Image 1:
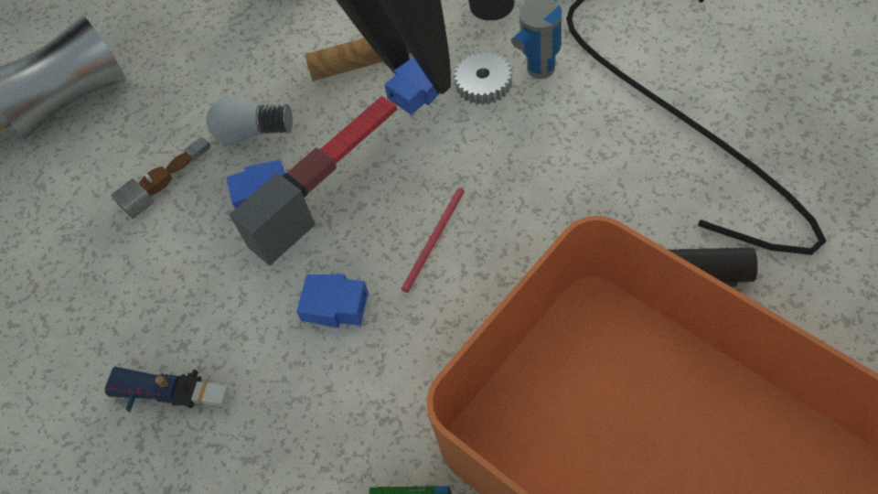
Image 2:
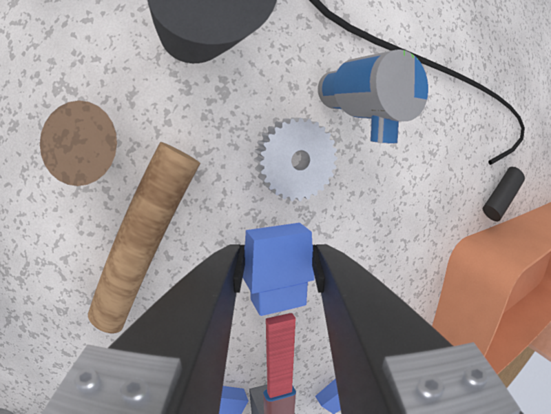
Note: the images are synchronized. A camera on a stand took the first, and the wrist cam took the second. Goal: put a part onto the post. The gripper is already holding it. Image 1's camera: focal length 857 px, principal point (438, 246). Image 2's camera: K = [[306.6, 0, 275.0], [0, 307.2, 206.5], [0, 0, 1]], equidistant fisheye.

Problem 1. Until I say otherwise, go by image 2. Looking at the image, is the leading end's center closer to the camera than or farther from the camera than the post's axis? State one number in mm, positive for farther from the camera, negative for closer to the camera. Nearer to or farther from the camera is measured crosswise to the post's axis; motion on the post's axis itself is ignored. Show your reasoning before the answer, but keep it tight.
Image 2: leading end at (278, 302), post at (280, 318)
Image 1: leading end at (397, 100), post at (389, 102)
Let g be the gap along the axis, d the offset away from image 2's camera, and s the offset to the right in image 2
s ≈ -1.0 mm
In image 2 it looks 6.5 mm out along the axis: 0.78 g + 0.62 d = 6.5
In image 1 it looks 4.5 mm out along the axis: 0.92 g - 0.21 d + 0.33 s = 4.5
Solving: g = 5.9 mm, d = 3.0 mm
Answer: 3.0
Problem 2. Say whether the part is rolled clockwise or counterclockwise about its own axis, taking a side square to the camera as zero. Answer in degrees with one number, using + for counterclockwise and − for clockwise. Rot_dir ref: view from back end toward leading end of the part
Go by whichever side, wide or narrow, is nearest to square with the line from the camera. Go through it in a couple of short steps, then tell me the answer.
Across its leading end, its midline runs from (254, 307) to (300, 297)
Square to the camera, that would run from (253, 302) to (302, 302)
So it's rolled about 22° counterclockwise
Answer: 22
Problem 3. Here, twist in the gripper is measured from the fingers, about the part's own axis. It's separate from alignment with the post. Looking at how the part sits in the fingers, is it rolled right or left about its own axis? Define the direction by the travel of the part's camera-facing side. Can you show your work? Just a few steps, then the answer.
Across its leading end, its midline runs from (254, 307) to (300, 297)
Square in the fingers, that would run from (253, 302) to (302, 302)
So it's rolled about 21° right
Answer: right
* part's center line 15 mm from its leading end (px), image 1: (416, 83)
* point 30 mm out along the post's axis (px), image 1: (426, 70)
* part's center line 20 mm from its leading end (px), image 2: (278, 258)
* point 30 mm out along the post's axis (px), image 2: (281, 252)
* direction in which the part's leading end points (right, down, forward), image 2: [0.00, 0.95, 0.30]
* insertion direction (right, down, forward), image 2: [0.00, 0.95, 0.30]
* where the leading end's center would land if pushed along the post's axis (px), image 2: (278, 314)
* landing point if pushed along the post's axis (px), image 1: (390, 106)
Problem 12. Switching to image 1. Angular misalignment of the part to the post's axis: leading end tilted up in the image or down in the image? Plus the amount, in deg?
0°
